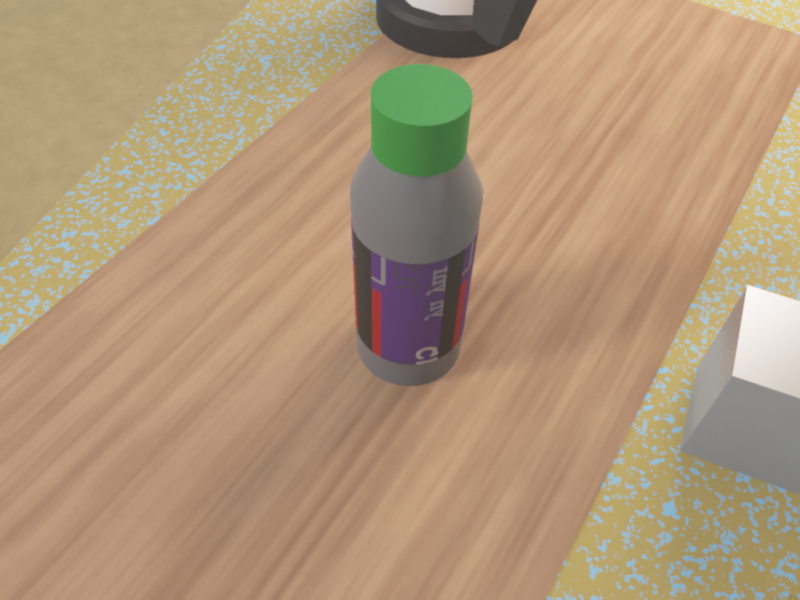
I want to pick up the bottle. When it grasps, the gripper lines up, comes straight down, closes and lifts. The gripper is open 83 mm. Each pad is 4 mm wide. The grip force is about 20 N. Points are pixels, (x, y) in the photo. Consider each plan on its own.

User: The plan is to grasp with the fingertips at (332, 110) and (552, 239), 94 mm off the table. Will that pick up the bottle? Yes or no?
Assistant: Yes

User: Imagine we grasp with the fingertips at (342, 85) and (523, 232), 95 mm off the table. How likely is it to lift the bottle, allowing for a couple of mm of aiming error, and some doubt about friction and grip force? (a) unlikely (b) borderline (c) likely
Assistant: c

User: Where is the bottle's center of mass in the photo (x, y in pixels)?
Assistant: (413, 254)

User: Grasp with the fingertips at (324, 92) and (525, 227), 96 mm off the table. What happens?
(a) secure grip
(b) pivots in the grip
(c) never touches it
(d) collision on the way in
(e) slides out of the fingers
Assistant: a

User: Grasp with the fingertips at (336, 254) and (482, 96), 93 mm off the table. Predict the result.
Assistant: It's held firmly, and lifts cleanly.

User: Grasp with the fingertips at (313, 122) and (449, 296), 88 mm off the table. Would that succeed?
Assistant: No.

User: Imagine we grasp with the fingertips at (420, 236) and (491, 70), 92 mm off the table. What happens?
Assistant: A finger catches its edge, and pushes it aside.

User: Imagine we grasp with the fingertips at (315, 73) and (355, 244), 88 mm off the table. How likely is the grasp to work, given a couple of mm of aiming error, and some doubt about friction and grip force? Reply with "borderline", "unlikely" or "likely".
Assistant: unlikely

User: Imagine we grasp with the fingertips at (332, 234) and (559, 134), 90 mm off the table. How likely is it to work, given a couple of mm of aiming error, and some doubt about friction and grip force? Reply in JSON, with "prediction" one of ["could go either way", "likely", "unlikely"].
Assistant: {"prediction": "unlikely"}

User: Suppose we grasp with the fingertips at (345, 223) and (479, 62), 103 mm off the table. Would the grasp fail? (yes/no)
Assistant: no

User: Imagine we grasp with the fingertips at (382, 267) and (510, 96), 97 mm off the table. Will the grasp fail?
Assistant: Yes.

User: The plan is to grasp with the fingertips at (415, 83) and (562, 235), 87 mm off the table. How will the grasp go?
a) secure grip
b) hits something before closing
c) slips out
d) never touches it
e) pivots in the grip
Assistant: d

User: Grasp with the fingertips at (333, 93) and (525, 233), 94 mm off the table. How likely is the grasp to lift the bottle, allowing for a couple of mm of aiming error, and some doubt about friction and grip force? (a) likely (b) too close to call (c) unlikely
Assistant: a
